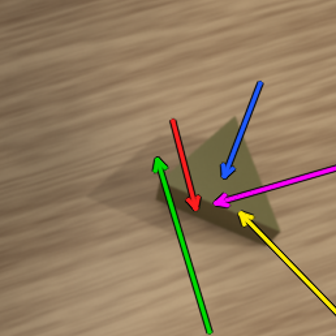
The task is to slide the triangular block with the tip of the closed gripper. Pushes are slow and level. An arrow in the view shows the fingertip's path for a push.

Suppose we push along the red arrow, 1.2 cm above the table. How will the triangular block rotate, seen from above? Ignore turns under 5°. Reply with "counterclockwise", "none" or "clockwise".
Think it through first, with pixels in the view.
The push goes from [172, 120] to [195, 208].
In the view, it goes mostly down.
The center of mass is at [219, 184].
The push's line passes left of the center of mass.
Pushing down, left of the center of mass, turns it counterclockwise.
Answer: counterclockwise
